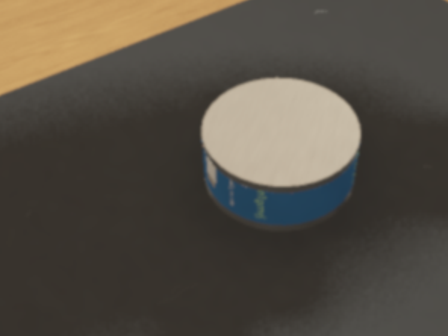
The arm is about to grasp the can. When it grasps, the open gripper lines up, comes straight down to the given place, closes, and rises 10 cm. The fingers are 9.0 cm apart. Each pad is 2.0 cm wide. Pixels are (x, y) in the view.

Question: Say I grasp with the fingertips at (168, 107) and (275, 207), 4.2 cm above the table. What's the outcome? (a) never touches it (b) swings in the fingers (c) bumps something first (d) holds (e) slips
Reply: a
